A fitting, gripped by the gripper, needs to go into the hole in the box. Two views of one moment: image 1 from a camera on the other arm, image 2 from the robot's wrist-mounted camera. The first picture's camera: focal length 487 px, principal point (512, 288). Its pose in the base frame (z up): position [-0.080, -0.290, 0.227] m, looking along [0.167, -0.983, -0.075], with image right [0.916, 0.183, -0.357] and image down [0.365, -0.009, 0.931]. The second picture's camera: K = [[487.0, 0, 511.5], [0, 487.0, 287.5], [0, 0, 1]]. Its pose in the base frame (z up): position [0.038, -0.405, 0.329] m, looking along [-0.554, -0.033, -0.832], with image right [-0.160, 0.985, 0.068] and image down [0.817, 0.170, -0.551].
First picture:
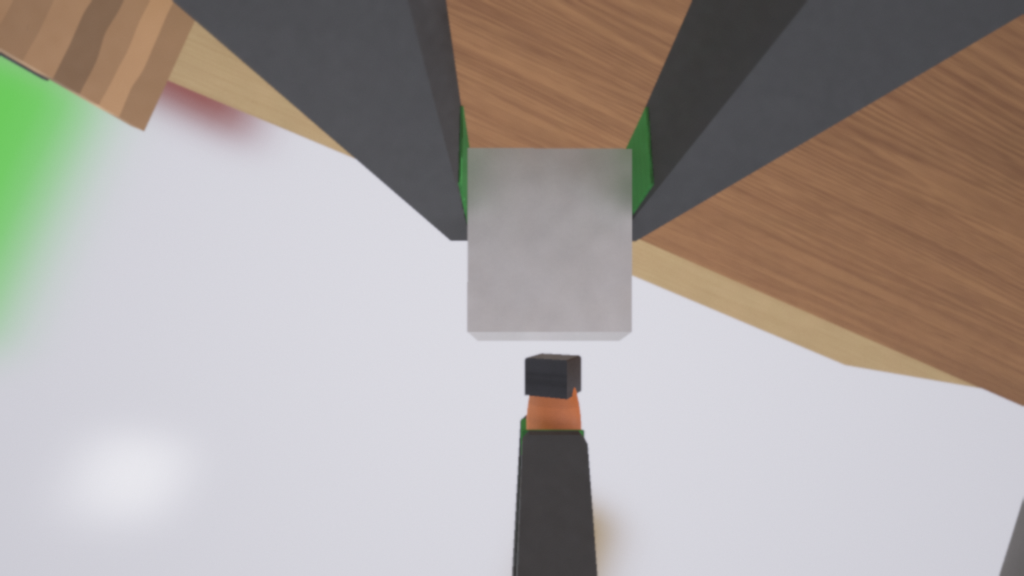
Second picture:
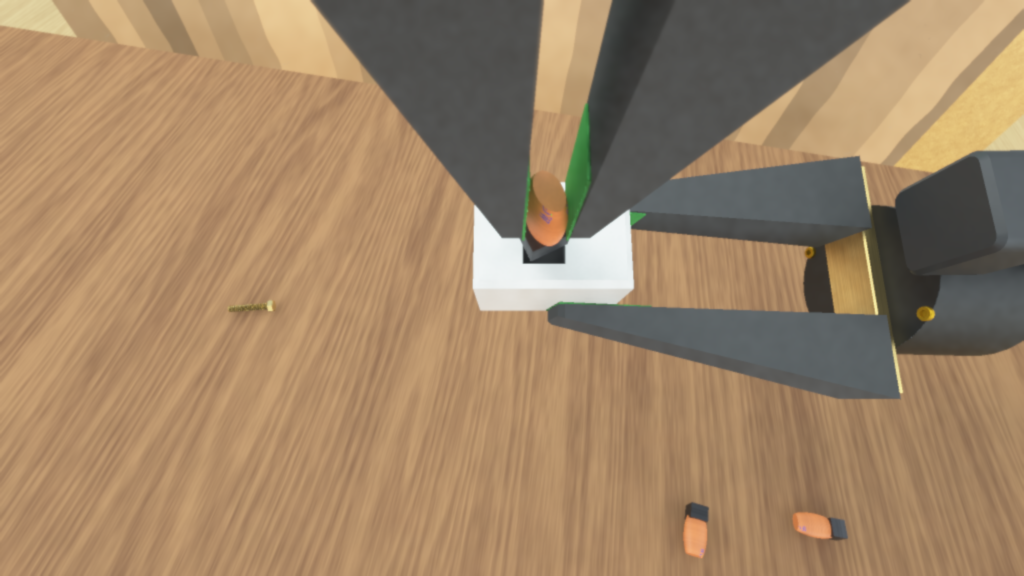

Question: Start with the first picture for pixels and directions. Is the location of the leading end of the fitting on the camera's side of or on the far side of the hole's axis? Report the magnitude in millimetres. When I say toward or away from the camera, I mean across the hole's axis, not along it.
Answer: Far side, 1.4 mm
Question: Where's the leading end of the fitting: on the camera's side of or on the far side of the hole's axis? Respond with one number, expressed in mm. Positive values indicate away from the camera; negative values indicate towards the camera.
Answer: 1.4
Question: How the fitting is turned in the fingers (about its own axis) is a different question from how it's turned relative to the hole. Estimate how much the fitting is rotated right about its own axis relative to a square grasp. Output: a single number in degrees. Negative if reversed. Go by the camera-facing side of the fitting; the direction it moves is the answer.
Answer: -26
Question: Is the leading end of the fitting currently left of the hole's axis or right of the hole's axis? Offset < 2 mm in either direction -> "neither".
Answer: neither
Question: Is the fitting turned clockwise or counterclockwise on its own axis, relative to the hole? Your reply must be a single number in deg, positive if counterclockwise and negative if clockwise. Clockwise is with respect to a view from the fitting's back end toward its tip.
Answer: 26
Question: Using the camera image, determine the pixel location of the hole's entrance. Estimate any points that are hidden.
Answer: (554, 331)
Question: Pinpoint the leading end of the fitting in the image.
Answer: (553, 356)
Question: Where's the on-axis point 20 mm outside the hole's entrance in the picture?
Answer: (554, 415)
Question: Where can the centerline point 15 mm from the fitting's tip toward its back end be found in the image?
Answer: (553, 418)
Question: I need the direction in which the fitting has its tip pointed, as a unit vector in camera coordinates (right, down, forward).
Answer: [0.00, -1.00, 0.02]
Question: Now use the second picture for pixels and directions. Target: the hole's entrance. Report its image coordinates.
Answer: (543, 243)
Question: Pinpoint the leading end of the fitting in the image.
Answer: (540, 235)
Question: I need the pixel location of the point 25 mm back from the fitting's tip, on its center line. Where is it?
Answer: (548, 197)
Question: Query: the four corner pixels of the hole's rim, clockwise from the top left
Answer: (522, 223), (564, 223), (565, 264), (522, 263)
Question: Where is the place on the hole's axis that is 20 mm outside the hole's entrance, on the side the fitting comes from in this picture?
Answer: (549, 217)
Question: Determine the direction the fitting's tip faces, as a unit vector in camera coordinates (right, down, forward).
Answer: [-0.01, 0.22, 0.98]
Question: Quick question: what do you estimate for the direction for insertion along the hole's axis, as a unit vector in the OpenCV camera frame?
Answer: [-0.01, 0.22, 0.98]
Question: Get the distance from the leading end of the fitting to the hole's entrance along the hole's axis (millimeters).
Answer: 6.1 mm
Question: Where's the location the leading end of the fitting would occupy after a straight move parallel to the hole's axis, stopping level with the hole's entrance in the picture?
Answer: (538, 243)
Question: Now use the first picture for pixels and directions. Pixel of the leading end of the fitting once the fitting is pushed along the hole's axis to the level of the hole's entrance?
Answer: (553, 331)
